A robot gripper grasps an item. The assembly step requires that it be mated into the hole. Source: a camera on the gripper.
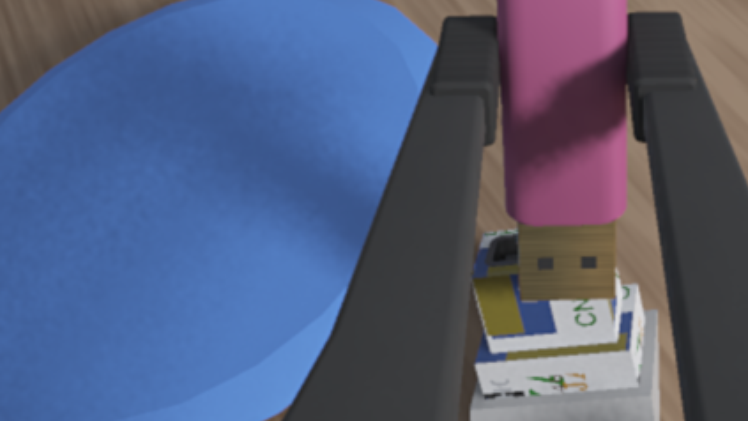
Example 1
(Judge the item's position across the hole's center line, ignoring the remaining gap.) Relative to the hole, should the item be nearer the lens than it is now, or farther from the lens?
Farther
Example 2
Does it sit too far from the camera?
No.
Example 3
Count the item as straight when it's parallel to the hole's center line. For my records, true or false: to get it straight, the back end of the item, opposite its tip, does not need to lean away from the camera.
False
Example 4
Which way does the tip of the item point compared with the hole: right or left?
Left
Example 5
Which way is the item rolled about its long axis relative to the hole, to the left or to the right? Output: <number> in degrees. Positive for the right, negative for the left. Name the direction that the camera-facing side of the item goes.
7
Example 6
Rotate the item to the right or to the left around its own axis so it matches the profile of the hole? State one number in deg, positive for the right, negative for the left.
-7
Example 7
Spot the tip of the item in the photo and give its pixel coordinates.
[567, 290]
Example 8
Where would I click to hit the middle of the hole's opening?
[539, 246]
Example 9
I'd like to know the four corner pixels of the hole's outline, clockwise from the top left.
[497, 240], [585, 230], [582, 253], [491, 262]
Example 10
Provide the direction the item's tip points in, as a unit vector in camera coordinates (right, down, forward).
[0.02, 0.93, 0.37]
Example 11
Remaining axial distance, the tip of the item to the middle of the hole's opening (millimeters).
2.2 mm
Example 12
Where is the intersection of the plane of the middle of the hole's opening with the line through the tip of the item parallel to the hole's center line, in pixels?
[571, 304]
